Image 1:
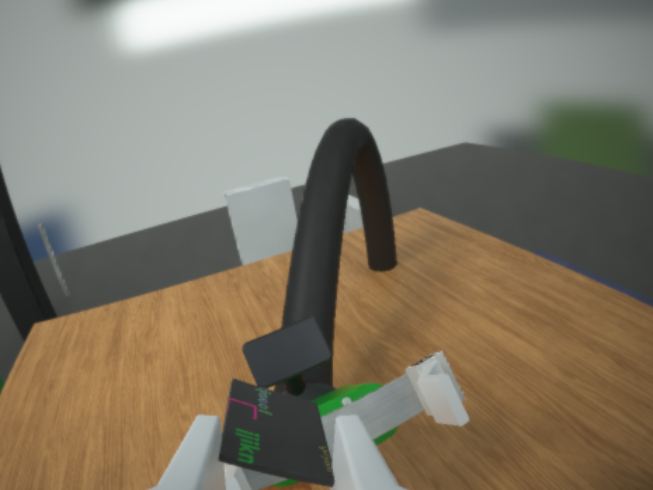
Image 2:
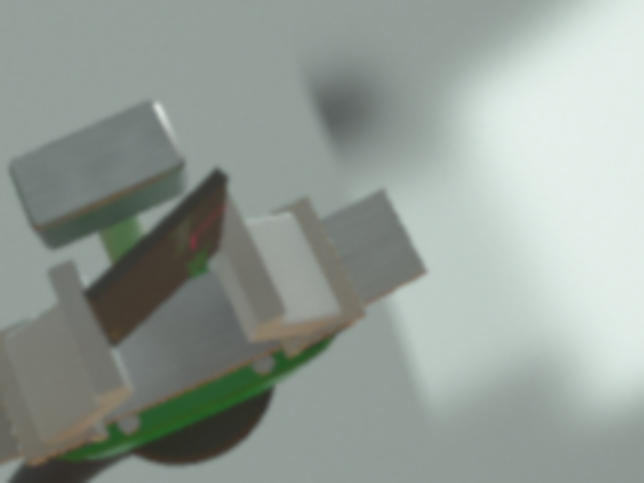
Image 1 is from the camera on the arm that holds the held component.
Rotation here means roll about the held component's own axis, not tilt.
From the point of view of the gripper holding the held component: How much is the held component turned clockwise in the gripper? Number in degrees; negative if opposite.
20
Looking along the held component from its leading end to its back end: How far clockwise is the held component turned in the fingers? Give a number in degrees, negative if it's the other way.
-20
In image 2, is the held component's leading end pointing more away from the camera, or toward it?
Toward
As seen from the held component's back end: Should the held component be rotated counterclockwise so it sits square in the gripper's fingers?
Yes
